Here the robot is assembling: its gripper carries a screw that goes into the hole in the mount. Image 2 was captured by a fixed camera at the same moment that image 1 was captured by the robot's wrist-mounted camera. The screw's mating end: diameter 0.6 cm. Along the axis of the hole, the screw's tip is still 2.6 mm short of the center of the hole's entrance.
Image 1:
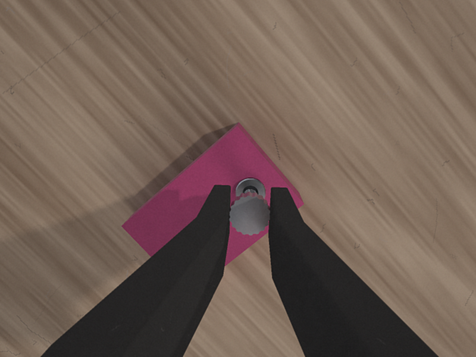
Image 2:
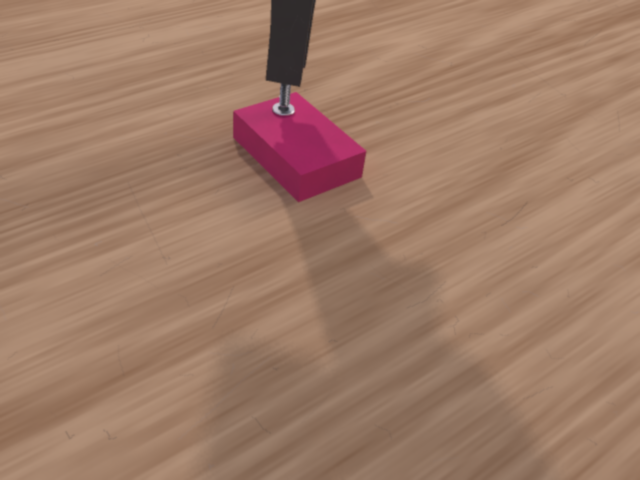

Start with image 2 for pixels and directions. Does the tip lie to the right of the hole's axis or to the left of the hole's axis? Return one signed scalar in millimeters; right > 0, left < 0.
0.3
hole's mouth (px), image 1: (250, 193)
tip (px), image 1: (250, 195)
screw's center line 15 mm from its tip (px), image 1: (249, 207)
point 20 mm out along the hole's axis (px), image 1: (250, 208)
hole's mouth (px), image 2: (283, 108)
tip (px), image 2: (284, 104)
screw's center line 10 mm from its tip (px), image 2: (285, 88)
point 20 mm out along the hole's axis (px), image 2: (285, 76)
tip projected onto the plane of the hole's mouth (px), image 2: (284, 108)
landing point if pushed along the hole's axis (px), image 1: (250, 194)
